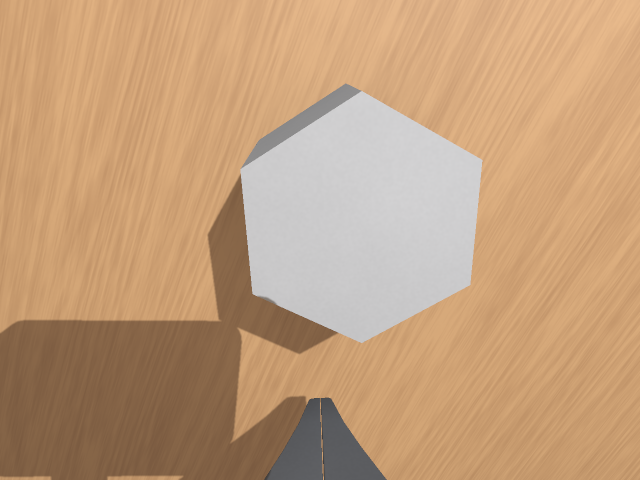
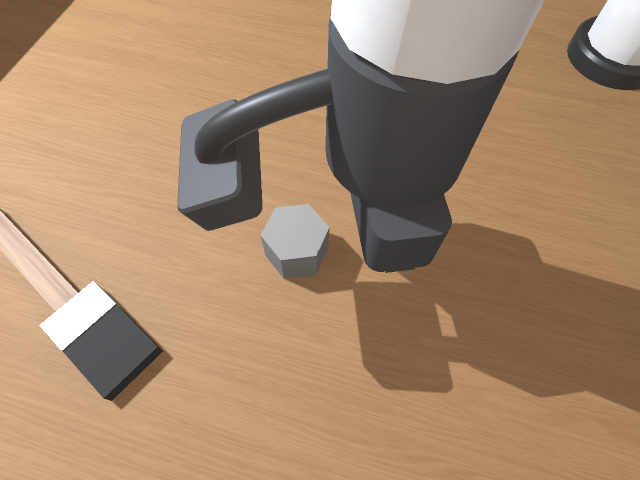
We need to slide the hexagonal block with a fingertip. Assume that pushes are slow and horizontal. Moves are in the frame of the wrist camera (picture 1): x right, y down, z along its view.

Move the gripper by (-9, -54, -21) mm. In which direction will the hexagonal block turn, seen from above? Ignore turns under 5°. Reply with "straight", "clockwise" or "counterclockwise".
clockwise
